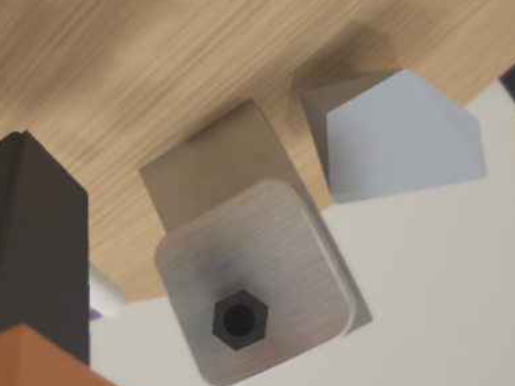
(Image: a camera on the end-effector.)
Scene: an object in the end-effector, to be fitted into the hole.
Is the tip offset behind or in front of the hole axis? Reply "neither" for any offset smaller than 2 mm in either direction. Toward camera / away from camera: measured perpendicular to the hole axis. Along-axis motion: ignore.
Behind
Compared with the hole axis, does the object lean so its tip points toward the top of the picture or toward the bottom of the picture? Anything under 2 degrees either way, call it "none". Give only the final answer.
Down
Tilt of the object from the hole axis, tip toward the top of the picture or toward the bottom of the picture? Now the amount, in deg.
Down, 31 degrees
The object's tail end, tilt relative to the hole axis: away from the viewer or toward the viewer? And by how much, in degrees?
Away, 8 degrees
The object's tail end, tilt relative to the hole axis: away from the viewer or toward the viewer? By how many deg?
Away, 8 degrees
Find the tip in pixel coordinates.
[113, 302]
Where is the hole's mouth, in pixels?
[239, 320]
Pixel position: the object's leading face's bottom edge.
[109, 316]
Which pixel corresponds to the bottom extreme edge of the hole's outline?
[241, 336]
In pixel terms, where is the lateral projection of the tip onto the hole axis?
[210, 328]
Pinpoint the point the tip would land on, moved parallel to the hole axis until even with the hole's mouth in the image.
[155, 300]
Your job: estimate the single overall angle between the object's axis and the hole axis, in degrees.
32 degrees
